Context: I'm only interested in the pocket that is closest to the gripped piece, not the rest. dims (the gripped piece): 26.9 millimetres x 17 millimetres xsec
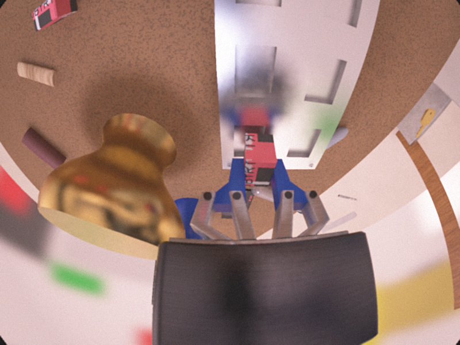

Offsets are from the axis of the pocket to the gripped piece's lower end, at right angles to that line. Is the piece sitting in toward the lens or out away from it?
out
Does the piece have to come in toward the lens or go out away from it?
in
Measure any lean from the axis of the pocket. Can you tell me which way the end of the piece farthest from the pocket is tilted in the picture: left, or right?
Left
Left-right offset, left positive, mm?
-5.4 mm
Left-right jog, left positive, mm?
5.4 mm
